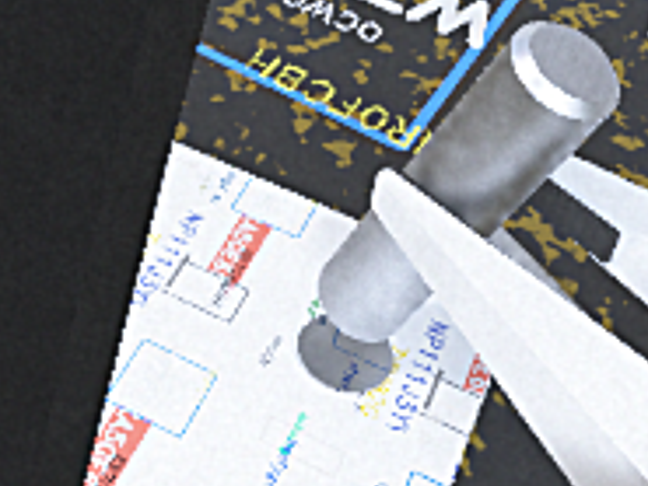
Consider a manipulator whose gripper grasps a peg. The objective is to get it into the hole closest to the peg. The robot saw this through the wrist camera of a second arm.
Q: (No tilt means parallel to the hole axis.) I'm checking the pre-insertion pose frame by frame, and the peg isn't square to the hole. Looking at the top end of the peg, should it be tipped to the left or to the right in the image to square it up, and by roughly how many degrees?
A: To the left, about 16°

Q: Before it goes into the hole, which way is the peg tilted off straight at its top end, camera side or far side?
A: Camera side

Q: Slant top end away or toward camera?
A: away

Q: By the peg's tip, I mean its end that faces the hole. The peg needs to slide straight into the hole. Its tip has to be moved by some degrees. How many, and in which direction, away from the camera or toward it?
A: 7 degrees, toward the camera.

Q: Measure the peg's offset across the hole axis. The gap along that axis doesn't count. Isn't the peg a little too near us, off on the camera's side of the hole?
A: No
